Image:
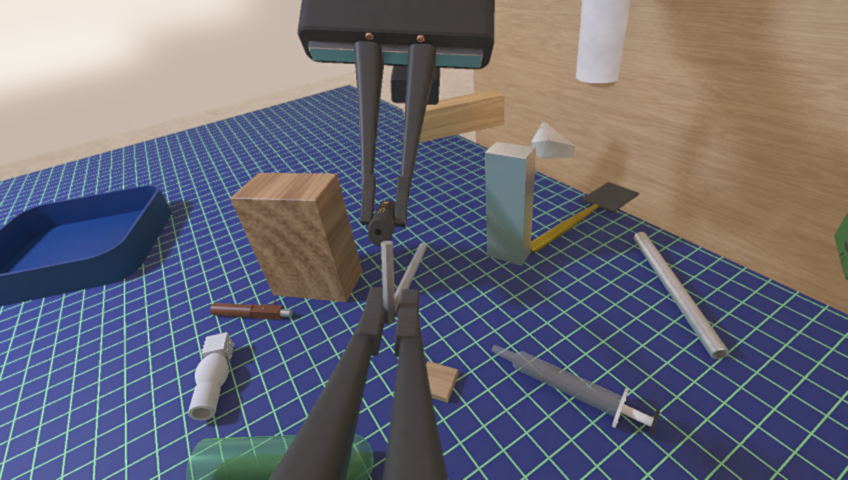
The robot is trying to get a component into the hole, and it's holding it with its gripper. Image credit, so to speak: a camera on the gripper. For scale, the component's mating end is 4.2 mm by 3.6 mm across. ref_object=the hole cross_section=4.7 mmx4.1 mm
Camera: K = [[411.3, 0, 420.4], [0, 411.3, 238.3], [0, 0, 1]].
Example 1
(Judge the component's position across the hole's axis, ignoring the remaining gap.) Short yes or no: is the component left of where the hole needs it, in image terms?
No
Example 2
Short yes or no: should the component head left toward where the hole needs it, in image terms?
Yes
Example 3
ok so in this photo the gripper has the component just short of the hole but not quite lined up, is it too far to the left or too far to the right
too far to the right
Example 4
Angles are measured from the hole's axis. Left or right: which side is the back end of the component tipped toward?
Left
